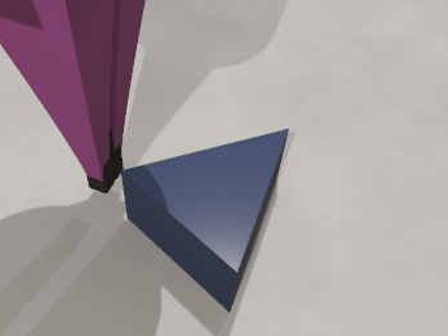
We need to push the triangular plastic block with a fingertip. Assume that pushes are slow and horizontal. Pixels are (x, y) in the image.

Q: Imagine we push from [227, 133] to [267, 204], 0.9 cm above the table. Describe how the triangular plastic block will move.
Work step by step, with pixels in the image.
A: In the image, it goes mostly down.
The center of mass is at [214, 210]. Projected to the push's height, it's at [213, 220].
The push's line passes right of the center of mass.
Pushing down, right of the center of mass, turns it clockwise.
Answer: It slides, and turns clockwise by about 40° (seen from above).
